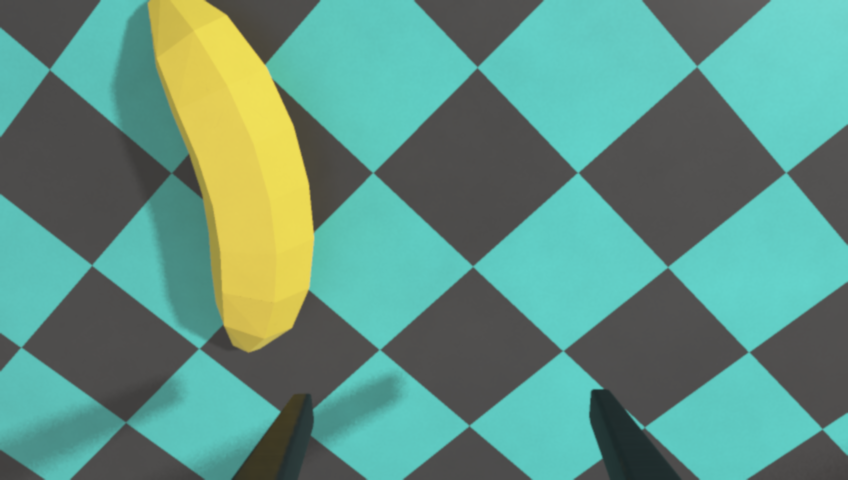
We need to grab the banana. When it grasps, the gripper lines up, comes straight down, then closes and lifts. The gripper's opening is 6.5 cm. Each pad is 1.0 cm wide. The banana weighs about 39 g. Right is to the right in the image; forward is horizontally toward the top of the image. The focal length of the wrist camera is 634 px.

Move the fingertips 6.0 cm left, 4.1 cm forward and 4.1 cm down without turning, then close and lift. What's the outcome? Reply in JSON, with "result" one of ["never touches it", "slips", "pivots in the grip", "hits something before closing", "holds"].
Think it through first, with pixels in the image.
Open fingertips: (114, 189) and (349, 183)
Their height above the table: 0.7 cm
Way in: clear.
The fingers overlap it by 1.7 cm from their tips.
Width at the pads: 2.9 cm
Once gripped, the pads press on it about 5° from head-on.
Weight: about 39 g
Center of mass: (243, 189), 0.4 cm horizontally from the middle of where it's gripped
The pads can hold that.
Answer: {"result": "holds"}

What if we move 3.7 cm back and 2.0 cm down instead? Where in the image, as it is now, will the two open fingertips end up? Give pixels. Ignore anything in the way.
(333, 472) and (562, 470)

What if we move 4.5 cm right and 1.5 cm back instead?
(500, 461) and (771, 458)

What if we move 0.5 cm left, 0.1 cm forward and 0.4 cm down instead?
(294, 392) and (564, 388)
